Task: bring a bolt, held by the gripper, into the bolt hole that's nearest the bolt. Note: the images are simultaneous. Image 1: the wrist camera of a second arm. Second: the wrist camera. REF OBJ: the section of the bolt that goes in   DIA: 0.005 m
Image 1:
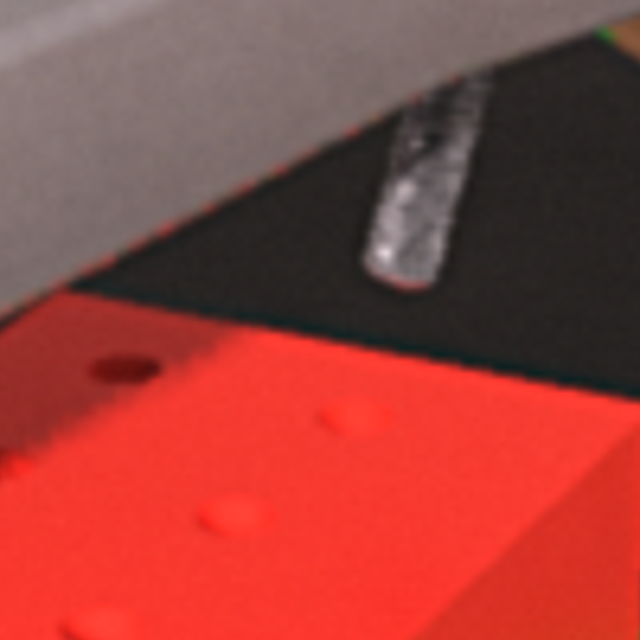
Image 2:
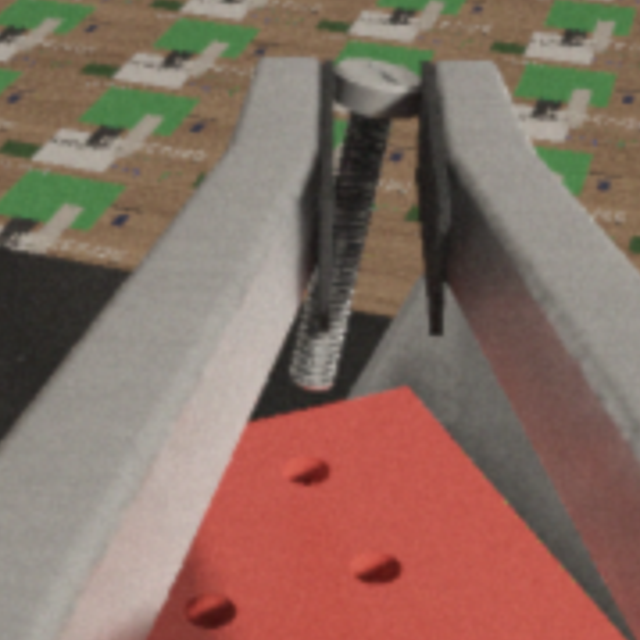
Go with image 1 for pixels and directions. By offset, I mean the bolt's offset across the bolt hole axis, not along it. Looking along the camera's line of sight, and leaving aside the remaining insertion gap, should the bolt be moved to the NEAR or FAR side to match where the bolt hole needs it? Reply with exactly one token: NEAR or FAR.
NEAR
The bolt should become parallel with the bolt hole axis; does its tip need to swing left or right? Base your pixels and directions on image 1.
right
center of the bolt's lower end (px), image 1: (399, 270)
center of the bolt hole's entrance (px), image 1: (355, 417)
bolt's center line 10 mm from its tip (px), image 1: (436, 135)
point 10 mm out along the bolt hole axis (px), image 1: (357, 279)
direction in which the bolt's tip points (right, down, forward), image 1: [-0.20, 0.84, 0.51]
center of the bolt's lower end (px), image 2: (310, 379)
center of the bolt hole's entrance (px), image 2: (307, 470)
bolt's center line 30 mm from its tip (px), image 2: (369, 122)
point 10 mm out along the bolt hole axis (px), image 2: (308, 396)
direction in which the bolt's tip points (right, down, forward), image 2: [-0.20, 0.96, 0.18]
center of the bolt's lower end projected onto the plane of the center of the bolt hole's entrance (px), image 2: (308, 451)
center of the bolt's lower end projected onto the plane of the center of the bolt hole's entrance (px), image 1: (396, 404)
